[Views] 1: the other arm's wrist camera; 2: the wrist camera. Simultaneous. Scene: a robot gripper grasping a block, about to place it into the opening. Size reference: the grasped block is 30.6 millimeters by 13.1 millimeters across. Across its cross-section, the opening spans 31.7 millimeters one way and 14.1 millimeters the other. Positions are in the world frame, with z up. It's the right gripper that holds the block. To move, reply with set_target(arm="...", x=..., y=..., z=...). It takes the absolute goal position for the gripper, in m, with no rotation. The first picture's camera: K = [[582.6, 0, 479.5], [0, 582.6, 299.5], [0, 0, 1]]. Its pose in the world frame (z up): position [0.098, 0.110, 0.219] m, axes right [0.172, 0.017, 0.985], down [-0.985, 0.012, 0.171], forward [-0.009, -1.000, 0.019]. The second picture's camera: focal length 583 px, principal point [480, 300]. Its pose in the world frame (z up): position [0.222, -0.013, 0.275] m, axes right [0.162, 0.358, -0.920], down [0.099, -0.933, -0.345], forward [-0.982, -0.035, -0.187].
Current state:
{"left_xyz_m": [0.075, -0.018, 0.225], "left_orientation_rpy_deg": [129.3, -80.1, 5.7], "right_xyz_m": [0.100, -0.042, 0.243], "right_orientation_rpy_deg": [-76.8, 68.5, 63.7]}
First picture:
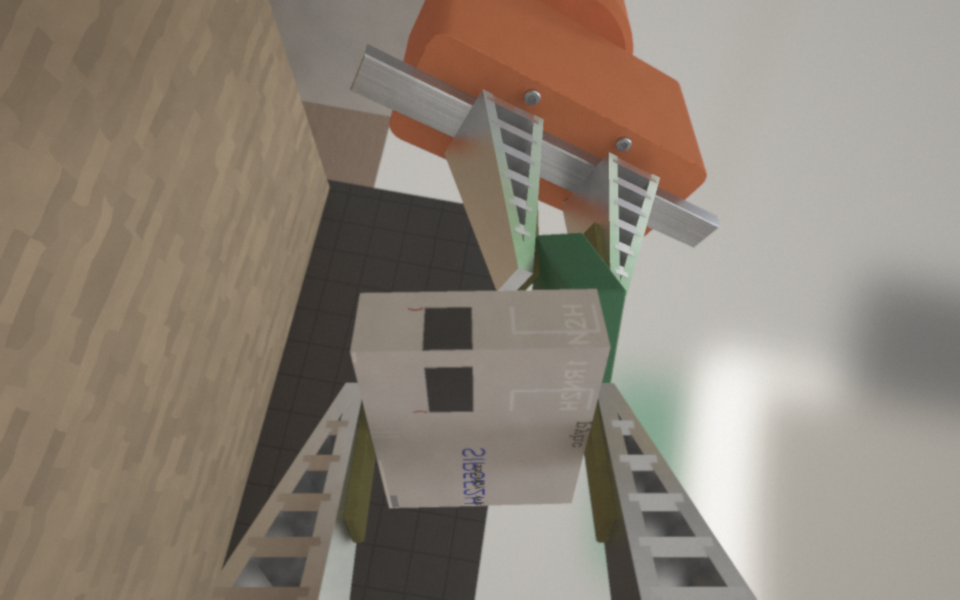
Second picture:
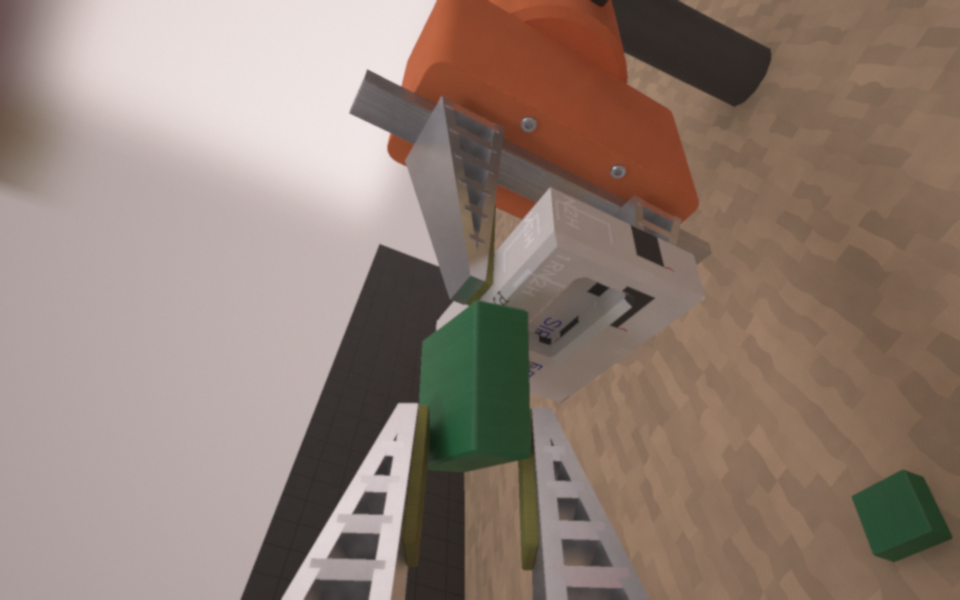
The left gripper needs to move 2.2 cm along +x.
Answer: set_target(arm="left", x=0.097, y=-0.018, z=0.225)

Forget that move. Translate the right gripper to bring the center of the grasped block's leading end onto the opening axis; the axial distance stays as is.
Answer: set_target(arm="right", x=0.098, y=-0.039, z=0.218)

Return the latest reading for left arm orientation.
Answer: [129.3, -80.1, 5.7]
